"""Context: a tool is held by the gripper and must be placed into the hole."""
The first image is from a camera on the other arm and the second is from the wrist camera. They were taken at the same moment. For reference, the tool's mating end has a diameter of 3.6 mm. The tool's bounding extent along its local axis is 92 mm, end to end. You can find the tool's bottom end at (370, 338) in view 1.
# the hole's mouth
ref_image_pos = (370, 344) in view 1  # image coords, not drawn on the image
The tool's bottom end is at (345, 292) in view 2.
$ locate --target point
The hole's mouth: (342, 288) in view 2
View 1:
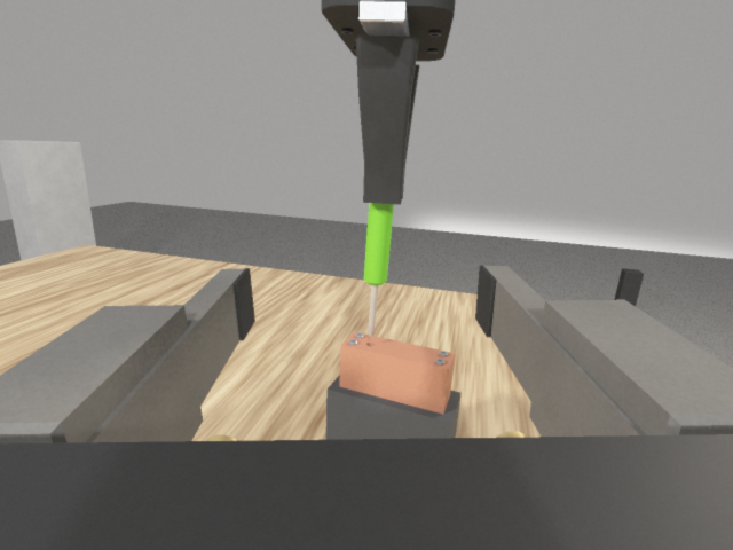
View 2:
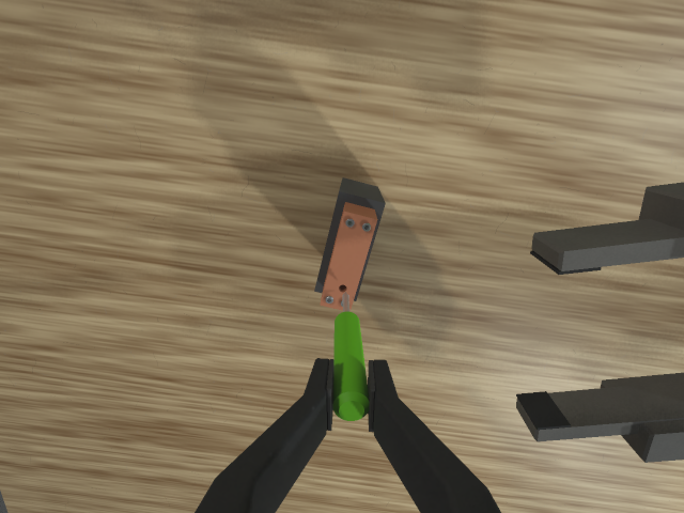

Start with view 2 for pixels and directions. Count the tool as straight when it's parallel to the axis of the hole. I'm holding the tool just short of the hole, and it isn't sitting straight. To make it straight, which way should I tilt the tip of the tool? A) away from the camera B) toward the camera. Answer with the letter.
B
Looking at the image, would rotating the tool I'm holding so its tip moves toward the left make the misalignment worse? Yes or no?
Yes
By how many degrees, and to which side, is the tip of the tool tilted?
2.6° to the left
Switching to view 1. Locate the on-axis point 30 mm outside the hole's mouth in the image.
(373, 294)
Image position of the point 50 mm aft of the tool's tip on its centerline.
(377, 253)
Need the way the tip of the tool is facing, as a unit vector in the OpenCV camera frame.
[-0.07, 0.93, 0.35]
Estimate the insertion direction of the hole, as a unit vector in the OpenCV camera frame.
[-0.05, 0.95, 0.30]
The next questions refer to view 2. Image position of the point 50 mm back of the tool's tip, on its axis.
(347, 339)
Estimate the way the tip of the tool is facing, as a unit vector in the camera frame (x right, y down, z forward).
[-0.01, -0.32, 0.95]
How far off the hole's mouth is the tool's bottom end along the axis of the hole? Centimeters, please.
0.46 cm
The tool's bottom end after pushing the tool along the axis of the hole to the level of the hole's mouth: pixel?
(345, 288)
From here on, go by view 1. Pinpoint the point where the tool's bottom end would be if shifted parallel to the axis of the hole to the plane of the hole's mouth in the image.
(370, 345)
